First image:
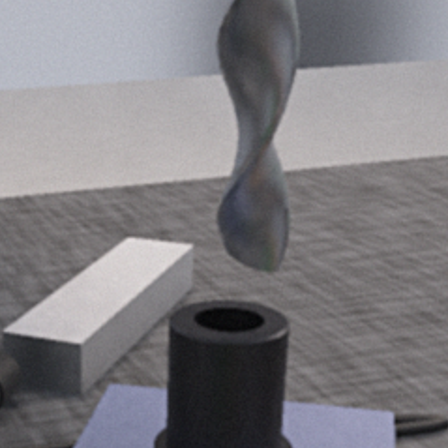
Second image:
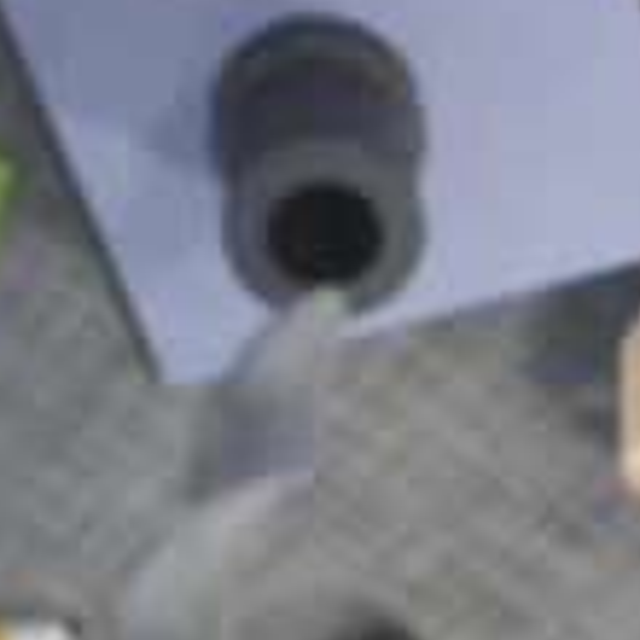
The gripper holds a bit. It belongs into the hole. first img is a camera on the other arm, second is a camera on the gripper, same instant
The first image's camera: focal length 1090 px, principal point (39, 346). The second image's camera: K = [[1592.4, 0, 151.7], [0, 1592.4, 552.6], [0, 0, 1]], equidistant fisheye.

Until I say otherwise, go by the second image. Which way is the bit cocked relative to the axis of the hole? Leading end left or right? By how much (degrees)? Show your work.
Leading end at (312, 333)
30 mm back along its center line: (201, 568)
If it were straight, that would be at (320, 548)
The difference has a component of 120.6 px left
At about 14.31 px/mm, that's 120.6 / 14.31 = 8.4 mm
Its tail end leans asin(8.4 / 30) = 16° that way, so its leading end points right
=> 16 deg right
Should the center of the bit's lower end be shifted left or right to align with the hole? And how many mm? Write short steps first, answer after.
Leading end at (312, 333), hole at (324, 235)
Gap along the axis ≈ 11.1 mm
Pushed straight in, it lands at (309, 273)
Its miss has a component of 16.4 px left
Scale that way ≈ 11.13 px/mm
Offset = 16.4 / 11.13 = 1.5 mm
=> 1.5 mm right
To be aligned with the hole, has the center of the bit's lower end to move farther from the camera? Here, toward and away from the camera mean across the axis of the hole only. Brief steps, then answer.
The second image: leading end at (312, 333), hole at (324, 235)
The first image: leading end at (252, 256), hole at (228, 319)
Let g be the gap along the axis, d the offset away from the second image's camera, and s the offset to the right in the second image
s ≈ -1.5 mm
In the second image it looks 8.2 mm out along the axis: 0.44 g + 0.9 d + 0.01 s = 8.2
In the first image it looks 9.4 mm out along the axis: 0.93 g - 0.13 d + 0.33 s = 9.4
Solving: g = 11.2 mm, d = 3.7 mm
=> No
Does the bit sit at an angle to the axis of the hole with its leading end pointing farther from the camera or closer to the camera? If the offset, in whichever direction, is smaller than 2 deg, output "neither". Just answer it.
Closer
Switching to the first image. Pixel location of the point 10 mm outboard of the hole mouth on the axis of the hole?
(231, 257)
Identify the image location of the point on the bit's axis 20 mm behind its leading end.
(255, 135)
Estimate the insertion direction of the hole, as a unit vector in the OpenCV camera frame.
[0.02, 0.92, 0.38]
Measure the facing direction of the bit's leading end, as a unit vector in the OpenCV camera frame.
[0.10, 0.78, 0.62]
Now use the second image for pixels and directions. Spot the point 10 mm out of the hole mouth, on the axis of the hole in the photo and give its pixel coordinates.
(327, 287)
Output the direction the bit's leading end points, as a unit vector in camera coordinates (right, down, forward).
[0.33, -0.65, 0.68]
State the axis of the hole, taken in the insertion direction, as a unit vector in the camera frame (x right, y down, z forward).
[0.06, -0.61, 0.79]
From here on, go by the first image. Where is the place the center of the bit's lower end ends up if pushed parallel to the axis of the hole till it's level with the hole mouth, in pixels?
(248, 326)
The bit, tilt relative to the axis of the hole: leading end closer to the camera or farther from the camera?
Farther
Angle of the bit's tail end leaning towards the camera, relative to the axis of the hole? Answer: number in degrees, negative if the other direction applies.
+17
